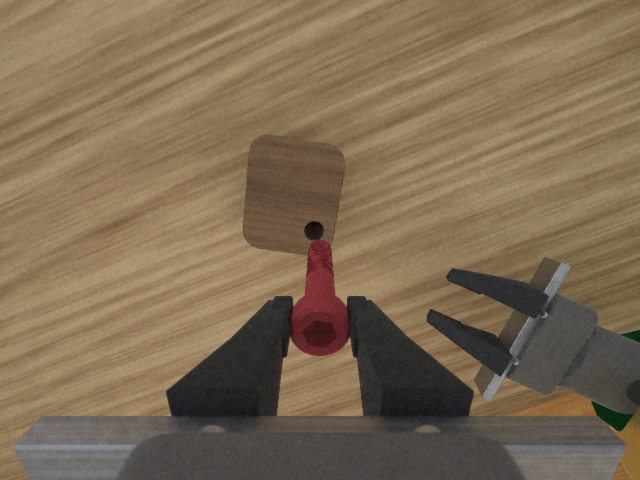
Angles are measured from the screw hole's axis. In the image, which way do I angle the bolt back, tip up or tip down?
Tip down
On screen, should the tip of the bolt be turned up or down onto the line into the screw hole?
down
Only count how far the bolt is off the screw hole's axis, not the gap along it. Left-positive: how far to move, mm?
3 mm
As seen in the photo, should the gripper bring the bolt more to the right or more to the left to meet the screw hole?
It should bring it more to the left.
